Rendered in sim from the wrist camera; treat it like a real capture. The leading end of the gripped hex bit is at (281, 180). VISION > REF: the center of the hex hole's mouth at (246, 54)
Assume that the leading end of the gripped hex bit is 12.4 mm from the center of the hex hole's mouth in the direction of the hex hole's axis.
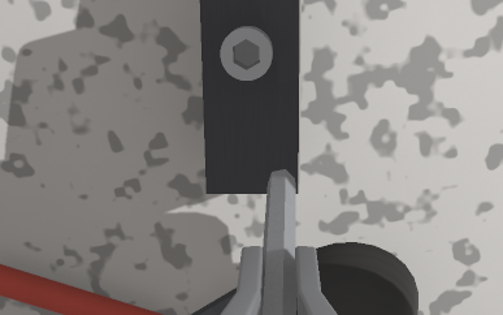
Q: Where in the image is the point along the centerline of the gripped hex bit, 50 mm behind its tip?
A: (277, 309)
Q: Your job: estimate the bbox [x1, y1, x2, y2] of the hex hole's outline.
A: [232, 39, 259, 69]
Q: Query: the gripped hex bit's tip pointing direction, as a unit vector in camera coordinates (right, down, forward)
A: [0.02, -0.45, 0.89]
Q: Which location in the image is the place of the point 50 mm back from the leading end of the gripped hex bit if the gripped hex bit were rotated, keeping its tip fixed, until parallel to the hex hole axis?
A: (279, 264)
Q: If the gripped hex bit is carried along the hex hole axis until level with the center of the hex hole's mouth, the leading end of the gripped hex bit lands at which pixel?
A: (281, 167)
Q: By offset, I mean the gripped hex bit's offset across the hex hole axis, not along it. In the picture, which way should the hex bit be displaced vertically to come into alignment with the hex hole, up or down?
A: Up
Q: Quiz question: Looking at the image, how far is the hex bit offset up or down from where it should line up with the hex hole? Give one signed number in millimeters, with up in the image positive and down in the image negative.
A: -27.2 mm
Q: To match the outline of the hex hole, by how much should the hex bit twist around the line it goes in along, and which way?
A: Anticlockwise, 17°.
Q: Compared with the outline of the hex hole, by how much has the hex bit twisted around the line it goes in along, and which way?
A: Clockwise, 17°.
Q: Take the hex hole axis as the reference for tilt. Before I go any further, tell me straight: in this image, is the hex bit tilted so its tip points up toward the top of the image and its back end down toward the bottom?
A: Yes
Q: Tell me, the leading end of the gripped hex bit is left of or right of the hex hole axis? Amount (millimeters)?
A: right, 8.4 mm
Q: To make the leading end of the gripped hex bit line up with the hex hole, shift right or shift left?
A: left
